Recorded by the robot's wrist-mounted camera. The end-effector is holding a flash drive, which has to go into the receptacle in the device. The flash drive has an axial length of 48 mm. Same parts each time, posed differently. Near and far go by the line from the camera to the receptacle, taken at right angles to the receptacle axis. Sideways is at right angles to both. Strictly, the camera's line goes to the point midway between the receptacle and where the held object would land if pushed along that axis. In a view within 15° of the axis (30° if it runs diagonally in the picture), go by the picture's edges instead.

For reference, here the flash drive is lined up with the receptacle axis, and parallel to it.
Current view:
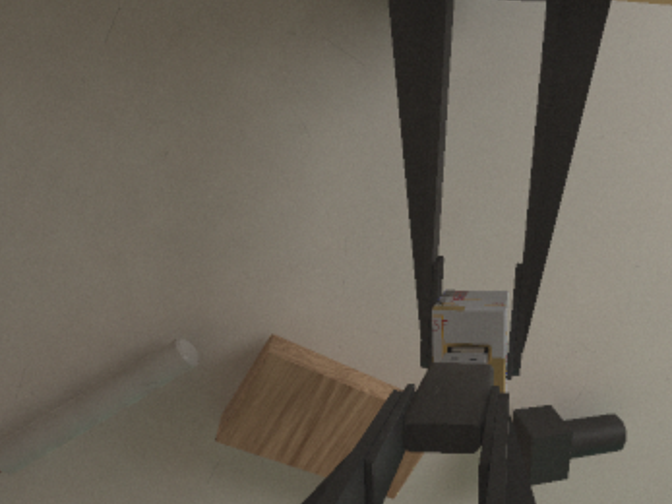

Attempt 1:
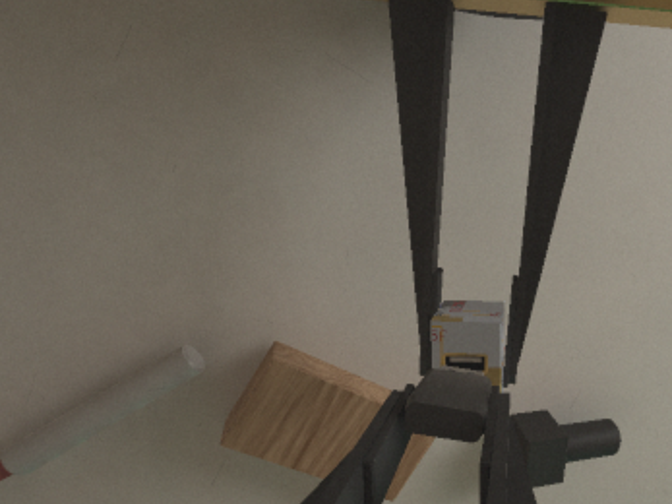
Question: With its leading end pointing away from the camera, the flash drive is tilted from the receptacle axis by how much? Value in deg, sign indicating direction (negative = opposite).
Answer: 10
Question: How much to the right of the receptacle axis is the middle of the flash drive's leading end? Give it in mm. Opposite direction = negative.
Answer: 0.0
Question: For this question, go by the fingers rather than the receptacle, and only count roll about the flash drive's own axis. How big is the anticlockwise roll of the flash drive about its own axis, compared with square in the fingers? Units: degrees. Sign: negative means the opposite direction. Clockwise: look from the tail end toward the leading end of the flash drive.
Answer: -9
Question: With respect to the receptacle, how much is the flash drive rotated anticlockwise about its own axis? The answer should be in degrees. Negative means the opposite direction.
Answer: -9
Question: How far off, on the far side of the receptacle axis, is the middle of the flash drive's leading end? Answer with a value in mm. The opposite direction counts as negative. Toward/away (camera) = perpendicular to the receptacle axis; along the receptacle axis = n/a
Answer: 0.0
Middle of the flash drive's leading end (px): [461, 375]

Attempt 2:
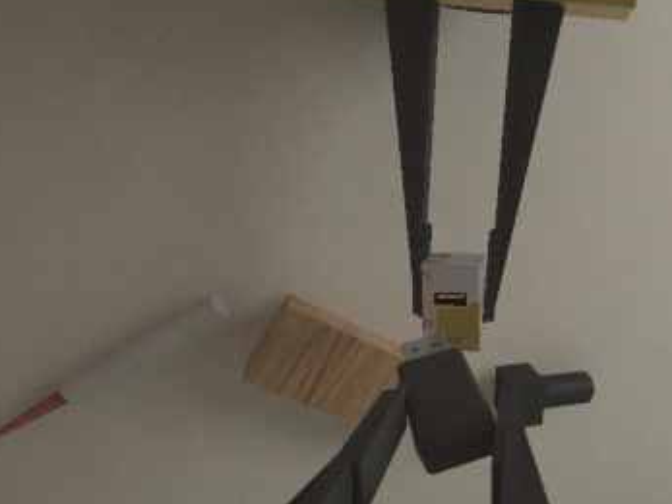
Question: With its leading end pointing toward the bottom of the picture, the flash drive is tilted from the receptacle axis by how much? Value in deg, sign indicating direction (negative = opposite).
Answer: -11
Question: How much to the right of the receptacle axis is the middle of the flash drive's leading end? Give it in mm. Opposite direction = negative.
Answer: -1.1
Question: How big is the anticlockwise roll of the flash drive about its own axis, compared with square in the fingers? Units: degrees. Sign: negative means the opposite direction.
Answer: 9
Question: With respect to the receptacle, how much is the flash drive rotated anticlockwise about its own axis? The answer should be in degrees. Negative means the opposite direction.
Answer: 11
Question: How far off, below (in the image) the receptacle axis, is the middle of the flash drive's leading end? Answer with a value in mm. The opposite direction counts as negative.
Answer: 1.9
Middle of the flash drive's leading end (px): [423, 344]

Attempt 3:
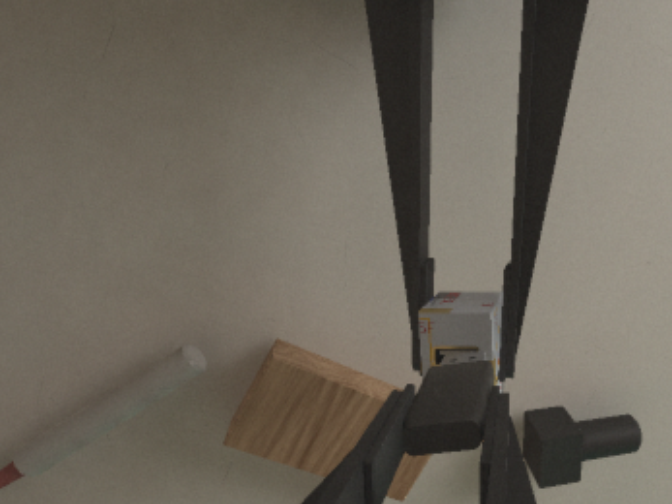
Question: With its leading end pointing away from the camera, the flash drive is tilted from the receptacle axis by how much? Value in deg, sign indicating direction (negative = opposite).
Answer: 2
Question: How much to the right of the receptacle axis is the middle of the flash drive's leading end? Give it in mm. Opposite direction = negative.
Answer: 3.0
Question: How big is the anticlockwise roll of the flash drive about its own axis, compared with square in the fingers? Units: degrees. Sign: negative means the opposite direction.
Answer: 8
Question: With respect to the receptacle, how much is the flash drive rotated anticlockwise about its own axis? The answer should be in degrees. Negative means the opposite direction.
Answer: 6
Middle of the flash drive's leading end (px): [465, 360]

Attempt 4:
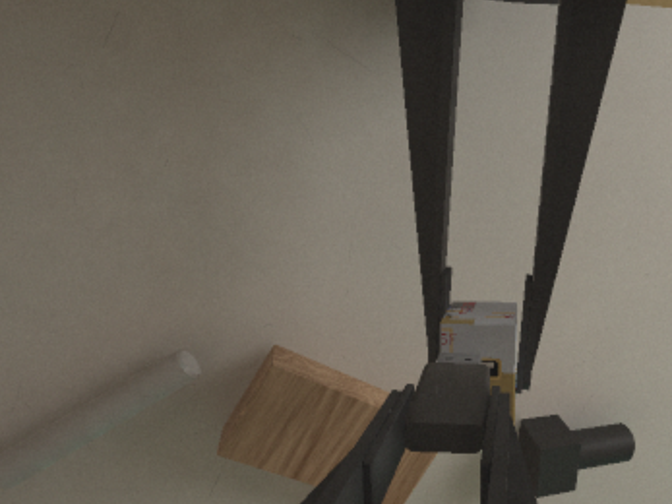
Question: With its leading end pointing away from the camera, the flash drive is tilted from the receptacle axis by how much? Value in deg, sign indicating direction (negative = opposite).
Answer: 1
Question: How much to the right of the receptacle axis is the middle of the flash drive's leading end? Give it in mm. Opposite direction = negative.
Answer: -5.4
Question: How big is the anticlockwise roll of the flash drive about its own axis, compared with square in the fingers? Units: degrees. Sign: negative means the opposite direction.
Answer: -2
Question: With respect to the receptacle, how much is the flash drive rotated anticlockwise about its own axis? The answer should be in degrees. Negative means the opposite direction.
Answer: -2
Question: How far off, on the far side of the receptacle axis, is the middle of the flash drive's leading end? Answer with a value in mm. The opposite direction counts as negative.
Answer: -1.1
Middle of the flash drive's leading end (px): [459, 360]

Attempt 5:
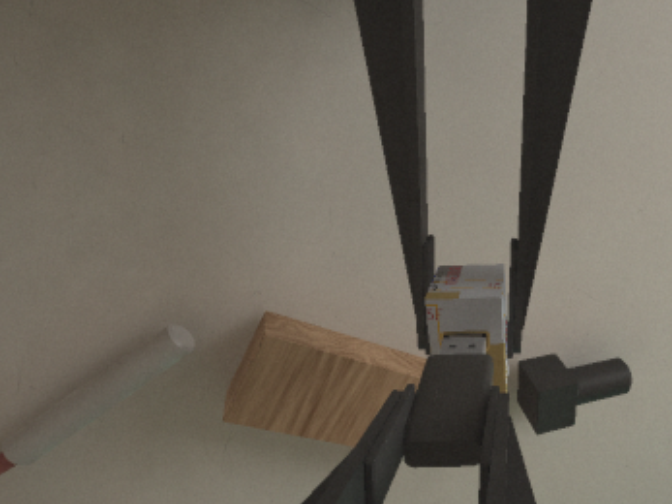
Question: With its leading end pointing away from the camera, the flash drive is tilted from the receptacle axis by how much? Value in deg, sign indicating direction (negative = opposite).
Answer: 0
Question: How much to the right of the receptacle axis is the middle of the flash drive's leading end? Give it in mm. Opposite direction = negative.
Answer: -0.1
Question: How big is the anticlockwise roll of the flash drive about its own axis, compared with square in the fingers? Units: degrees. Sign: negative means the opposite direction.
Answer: 3
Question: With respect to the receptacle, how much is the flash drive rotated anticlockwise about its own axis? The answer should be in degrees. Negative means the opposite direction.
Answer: 0
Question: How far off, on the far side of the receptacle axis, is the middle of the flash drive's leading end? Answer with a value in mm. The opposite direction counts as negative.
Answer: 0.0
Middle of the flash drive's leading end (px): [464, 344]

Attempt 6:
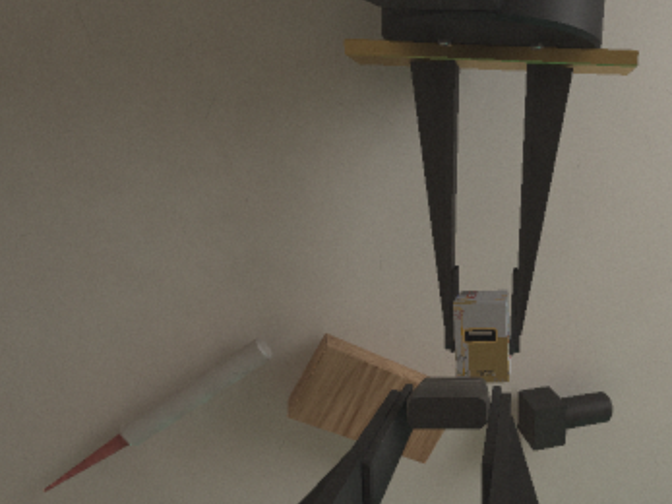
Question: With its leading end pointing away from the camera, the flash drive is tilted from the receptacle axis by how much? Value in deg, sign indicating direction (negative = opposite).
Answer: 14
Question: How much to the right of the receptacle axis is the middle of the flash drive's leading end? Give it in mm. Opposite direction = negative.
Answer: -2.8
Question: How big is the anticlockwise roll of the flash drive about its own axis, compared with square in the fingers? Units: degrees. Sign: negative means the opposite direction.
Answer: 1
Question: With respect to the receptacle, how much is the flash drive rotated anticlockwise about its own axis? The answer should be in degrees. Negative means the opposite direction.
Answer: -3
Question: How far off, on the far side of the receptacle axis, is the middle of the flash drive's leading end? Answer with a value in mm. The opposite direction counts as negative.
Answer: -1.4
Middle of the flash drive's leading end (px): [455, 384]
